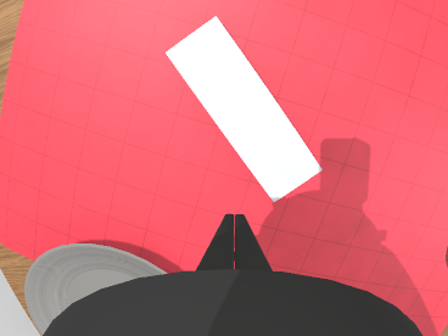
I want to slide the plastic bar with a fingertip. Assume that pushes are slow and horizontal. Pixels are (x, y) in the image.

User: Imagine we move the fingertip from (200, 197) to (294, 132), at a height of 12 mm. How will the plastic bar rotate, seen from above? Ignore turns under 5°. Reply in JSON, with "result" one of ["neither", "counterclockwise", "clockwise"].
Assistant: {"result": "counterclockwise"}
